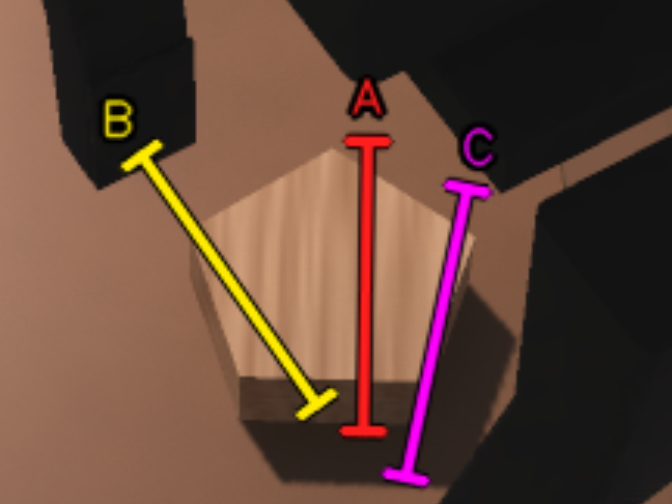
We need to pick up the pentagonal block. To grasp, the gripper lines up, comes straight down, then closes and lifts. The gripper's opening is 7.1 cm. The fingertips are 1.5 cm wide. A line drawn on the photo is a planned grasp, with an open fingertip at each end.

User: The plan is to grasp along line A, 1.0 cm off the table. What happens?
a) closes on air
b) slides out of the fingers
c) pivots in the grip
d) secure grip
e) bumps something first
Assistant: d
